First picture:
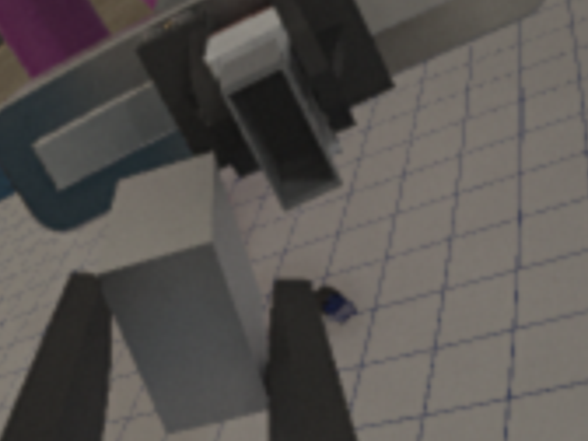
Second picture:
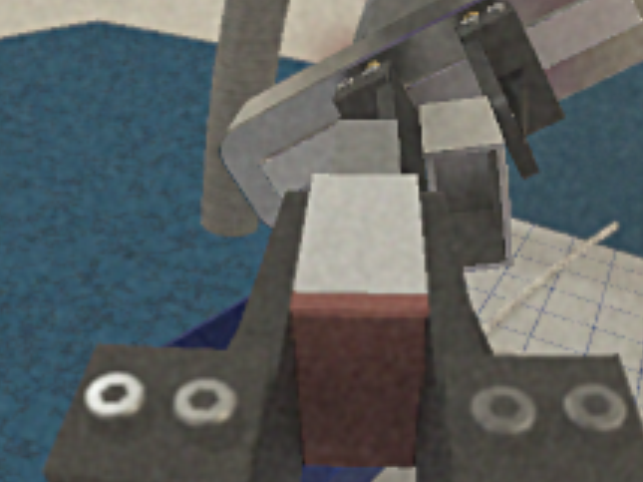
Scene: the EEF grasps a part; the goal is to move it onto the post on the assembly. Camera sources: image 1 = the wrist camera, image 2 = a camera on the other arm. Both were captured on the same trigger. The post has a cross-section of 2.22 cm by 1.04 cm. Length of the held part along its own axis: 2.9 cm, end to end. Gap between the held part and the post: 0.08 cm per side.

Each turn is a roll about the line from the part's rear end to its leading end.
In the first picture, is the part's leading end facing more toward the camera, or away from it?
Away
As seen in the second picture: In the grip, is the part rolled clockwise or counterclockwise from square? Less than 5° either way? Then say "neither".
Clockwise
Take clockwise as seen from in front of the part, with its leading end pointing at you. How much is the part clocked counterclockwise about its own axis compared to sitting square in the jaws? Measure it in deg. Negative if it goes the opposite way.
-20
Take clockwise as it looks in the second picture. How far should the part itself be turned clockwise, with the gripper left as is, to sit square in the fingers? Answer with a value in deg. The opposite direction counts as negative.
-20
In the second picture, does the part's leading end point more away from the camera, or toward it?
Toward
